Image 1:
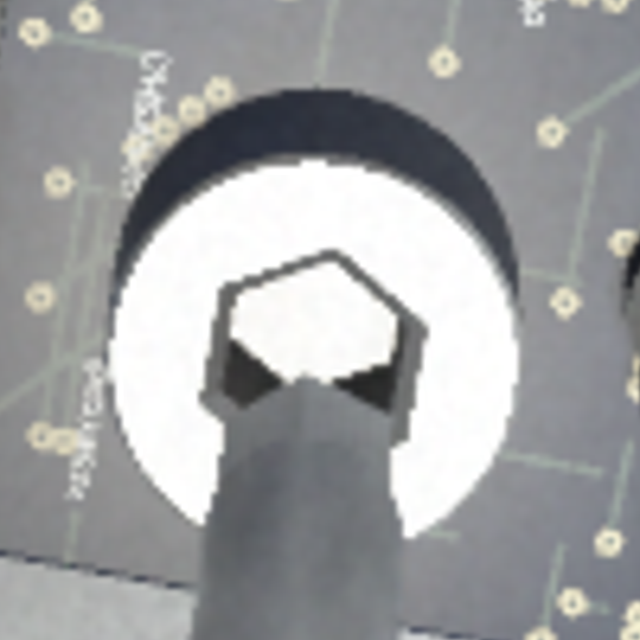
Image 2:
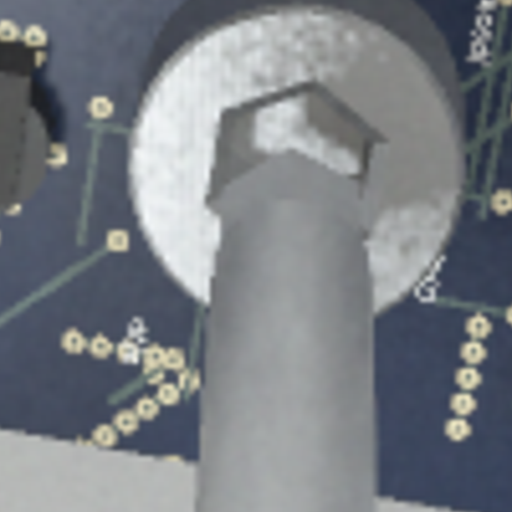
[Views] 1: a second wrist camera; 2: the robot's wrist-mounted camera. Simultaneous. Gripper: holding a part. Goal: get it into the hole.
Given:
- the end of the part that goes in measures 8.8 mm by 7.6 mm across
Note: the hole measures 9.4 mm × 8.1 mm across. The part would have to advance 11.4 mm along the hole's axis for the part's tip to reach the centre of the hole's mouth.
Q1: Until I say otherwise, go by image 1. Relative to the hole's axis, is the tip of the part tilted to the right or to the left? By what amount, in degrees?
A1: 1° right
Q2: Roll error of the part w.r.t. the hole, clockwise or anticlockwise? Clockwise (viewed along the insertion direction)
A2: anticlockwise
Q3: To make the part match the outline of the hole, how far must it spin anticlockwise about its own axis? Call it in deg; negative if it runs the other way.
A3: -12
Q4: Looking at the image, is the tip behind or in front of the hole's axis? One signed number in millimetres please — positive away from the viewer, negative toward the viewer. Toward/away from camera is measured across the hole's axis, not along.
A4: 0.9
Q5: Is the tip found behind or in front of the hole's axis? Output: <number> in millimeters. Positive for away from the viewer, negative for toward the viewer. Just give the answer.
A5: 0.9
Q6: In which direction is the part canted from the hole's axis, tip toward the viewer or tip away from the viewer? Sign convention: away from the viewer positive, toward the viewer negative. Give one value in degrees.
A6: 0
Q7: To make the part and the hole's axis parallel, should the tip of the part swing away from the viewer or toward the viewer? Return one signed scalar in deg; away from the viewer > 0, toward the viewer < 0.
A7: 0
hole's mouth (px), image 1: (313, 365)
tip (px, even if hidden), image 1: (309, 463)
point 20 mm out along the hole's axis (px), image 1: (308, 505)
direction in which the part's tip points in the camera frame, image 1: [0.00, -0.51, 0.86]
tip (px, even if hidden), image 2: (293, 220)
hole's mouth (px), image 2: (297, 174)
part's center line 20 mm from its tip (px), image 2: (290, 341)
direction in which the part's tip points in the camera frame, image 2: [-0.02, -0.52, 0.85]
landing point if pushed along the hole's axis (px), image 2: (297, 158)
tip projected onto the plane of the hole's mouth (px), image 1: (312, 384)
